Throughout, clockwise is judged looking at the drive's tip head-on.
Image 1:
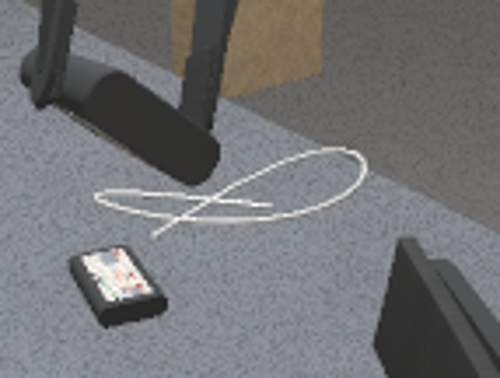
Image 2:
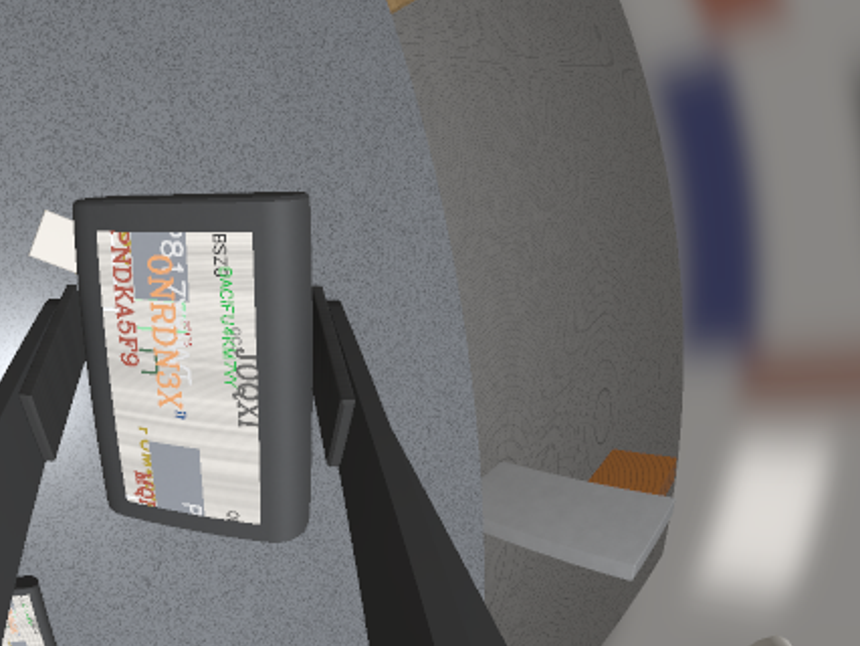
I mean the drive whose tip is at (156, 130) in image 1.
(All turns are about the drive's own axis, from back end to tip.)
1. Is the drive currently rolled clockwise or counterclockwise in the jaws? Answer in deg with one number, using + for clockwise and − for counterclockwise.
17
